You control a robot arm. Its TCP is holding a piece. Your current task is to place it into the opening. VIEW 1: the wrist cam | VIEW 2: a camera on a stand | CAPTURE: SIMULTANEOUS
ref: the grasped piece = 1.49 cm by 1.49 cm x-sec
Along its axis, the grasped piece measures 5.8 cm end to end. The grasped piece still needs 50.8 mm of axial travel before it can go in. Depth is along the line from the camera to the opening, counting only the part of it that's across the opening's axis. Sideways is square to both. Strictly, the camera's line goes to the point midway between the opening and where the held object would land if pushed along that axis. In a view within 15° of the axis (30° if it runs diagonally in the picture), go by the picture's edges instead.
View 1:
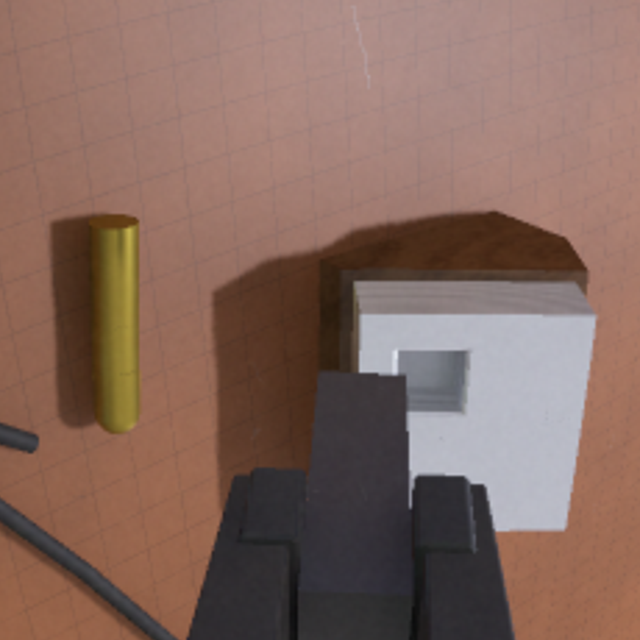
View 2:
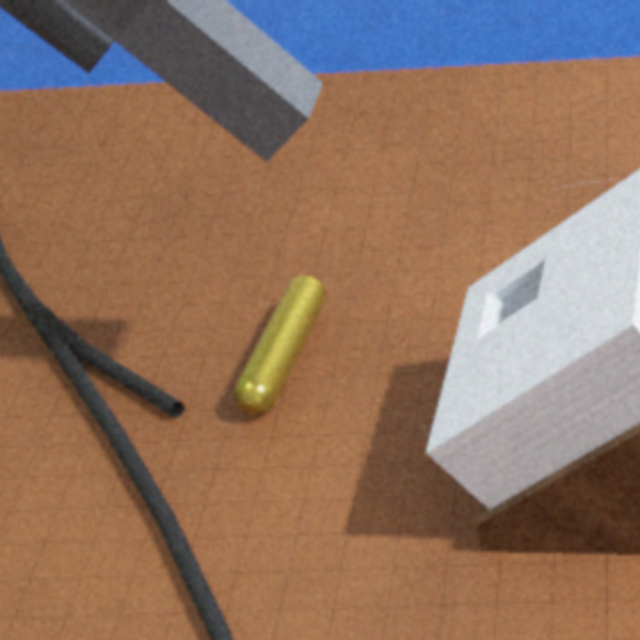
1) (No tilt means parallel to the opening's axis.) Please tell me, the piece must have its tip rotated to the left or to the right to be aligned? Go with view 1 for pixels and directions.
To the left.
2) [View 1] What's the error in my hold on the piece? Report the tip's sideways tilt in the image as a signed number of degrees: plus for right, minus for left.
6°
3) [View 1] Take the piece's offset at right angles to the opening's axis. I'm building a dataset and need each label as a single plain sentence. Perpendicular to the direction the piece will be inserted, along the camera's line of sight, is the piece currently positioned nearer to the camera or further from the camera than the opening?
It is positioned nearer to the camera.
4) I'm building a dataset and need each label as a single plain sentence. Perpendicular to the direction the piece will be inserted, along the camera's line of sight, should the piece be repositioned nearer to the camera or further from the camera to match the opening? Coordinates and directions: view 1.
It should be repositioned further from the camera.
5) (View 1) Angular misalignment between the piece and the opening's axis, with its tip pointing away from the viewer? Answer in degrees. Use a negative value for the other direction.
-1
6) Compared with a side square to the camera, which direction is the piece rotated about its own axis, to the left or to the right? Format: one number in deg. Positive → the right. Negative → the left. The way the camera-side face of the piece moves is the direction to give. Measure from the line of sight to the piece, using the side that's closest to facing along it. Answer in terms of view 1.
1
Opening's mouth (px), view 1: [430, 383]
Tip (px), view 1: [360, 410]
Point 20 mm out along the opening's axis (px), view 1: [443, 428]
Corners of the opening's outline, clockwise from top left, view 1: [398, 352], [467, 352], [462, 413], [394, 413]
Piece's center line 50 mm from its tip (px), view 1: [355, 597]
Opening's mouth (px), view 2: [512, 294]
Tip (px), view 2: [294, 122]
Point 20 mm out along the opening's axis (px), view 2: [447, 229]
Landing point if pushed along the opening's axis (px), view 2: [458, 285]
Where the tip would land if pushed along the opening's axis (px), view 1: [341, 293]
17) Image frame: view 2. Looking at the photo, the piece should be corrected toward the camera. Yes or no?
Yes
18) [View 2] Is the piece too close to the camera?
No.
